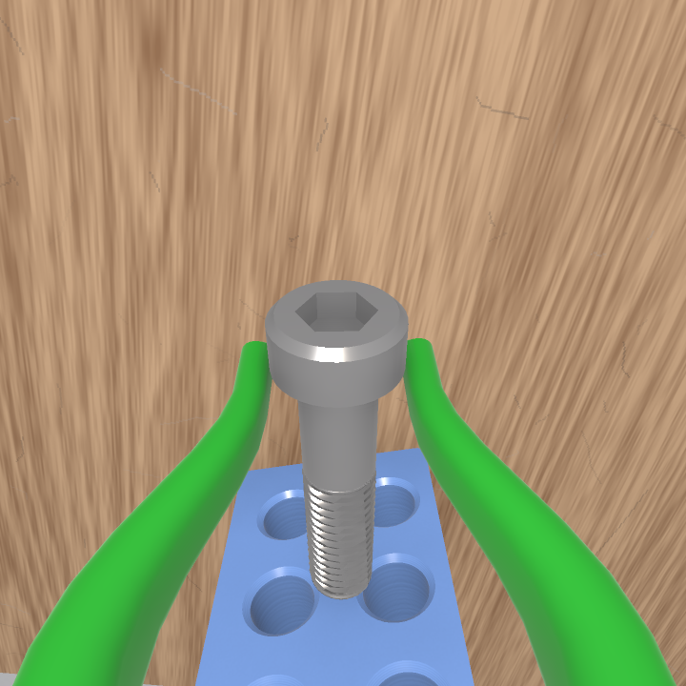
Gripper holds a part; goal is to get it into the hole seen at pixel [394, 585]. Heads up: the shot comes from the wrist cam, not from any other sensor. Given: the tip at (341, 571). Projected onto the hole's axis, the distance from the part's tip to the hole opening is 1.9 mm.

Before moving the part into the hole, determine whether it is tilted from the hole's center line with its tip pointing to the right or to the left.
left
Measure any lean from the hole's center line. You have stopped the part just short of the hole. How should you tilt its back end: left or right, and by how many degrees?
Left, 8°
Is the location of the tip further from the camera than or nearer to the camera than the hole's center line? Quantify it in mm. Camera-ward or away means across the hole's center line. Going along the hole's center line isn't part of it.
further, 8.1 mm
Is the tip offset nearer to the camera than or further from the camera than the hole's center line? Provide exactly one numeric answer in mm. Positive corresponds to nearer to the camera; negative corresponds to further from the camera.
-8.1
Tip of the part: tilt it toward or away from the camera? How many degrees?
Toward, 8°
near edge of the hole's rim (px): (402, 615)
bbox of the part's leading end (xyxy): [312, 546, 369, 598]
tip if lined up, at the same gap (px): (394, 581)
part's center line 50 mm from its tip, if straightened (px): (310, 448)
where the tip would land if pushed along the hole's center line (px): (342, 575)
